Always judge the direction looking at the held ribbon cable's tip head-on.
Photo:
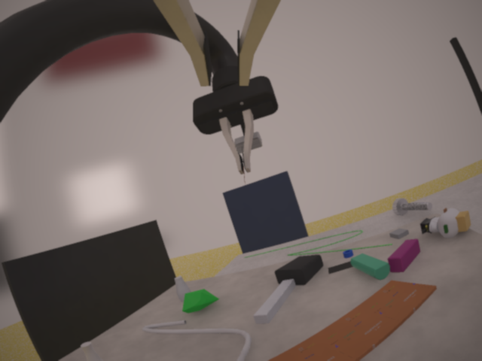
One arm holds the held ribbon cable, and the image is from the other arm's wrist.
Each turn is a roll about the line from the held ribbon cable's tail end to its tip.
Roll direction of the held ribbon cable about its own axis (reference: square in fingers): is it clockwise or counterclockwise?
Clockwise

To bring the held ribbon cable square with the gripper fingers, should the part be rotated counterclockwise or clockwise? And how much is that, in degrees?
Counterclockwise, 16 degrees
